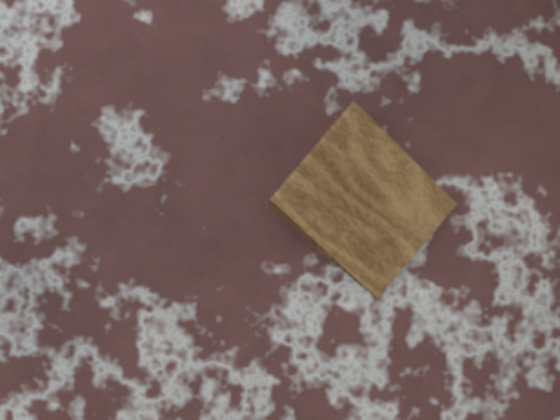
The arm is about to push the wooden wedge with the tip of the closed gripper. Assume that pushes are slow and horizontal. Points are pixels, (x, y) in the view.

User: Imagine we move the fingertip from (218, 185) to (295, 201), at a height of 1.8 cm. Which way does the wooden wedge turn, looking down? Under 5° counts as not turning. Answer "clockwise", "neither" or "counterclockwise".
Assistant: counterclockwise

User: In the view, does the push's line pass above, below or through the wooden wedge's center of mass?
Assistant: Below it

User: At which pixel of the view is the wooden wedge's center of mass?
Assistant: (349, 191)
